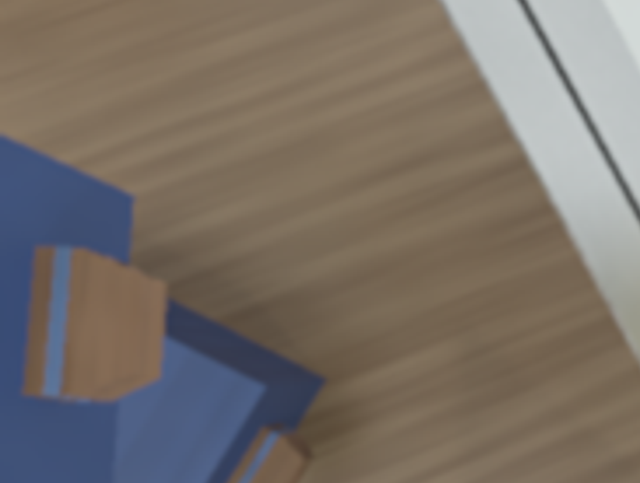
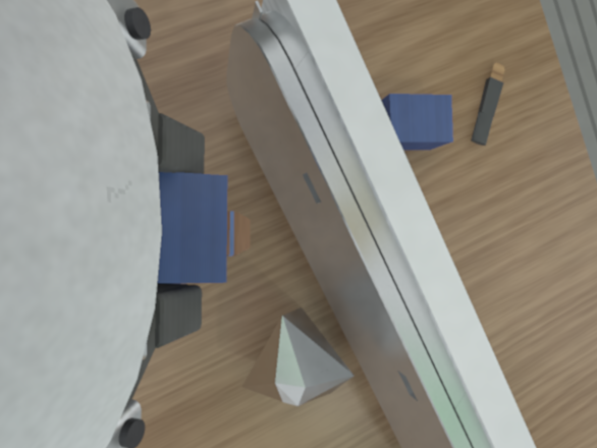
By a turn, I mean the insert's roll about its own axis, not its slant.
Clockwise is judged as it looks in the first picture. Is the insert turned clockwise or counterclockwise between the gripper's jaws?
Clockwise

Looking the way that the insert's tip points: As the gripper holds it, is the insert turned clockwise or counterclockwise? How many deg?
Counterclockwise, 8°

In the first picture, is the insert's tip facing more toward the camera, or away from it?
Toward

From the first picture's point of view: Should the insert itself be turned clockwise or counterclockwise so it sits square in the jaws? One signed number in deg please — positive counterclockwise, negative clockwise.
+8
